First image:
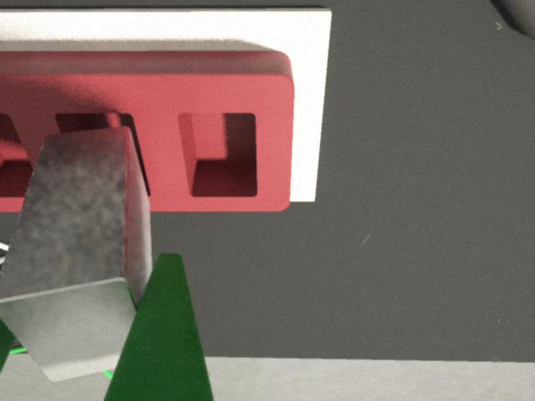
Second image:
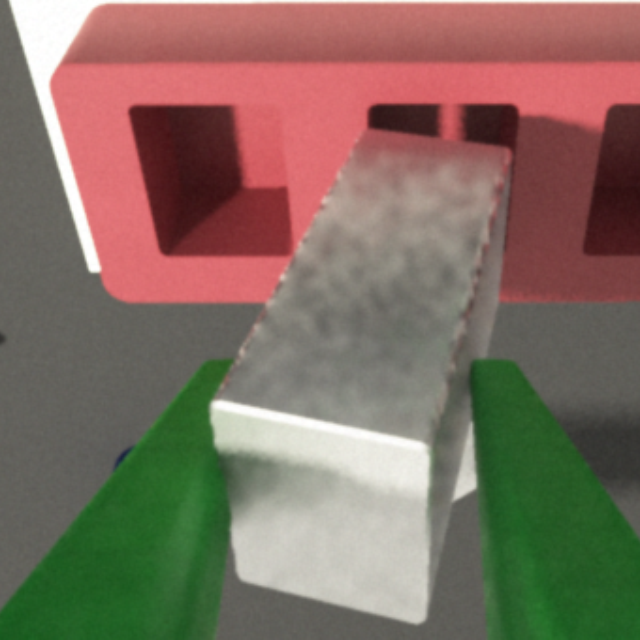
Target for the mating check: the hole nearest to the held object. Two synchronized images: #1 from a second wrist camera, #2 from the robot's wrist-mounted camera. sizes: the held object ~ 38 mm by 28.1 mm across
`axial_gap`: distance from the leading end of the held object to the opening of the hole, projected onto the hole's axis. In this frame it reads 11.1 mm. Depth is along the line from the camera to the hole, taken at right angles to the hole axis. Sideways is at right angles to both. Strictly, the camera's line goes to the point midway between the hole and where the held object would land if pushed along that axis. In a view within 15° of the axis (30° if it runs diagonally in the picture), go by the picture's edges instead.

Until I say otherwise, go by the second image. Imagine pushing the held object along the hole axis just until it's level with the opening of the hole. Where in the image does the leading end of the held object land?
(430, 185)
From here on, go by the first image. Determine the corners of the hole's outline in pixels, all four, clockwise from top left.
(53, 113), (132, 113), (151, 197), (84, 197)
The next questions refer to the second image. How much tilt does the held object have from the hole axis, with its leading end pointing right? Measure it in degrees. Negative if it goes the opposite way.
+14
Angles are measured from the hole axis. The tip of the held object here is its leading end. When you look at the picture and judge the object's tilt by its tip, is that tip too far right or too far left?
The tip is too far right.
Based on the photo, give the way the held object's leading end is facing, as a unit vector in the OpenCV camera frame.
[0.24, -0.55, 0.80]
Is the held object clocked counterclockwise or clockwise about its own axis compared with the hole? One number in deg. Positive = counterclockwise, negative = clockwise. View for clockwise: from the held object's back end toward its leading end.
0
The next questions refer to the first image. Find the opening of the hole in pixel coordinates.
(106, 158)
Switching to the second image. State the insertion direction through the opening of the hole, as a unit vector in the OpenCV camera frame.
[0.00, -0.62, 0.79]
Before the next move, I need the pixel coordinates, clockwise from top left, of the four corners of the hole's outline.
(366, 103), (520, 103), (505, 256), (370, 256)
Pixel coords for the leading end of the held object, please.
(432, 221)
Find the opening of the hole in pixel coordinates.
(440, 185)
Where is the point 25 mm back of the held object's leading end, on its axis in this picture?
(401, 307)
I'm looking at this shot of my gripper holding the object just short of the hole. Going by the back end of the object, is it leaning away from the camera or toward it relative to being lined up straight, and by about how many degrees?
Toward the camera, 5°
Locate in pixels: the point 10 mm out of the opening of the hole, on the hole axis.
(442, 217)
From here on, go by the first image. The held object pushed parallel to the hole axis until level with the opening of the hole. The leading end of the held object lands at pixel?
(111, 158)
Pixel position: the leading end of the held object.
(101, 174)
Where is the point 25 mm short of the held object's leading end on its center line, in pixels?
(97, 219)
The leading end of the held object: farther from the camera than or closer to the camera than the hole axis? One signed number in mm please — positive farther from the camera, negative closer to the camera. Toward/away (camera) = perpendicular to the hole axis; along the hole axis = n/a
-1.3
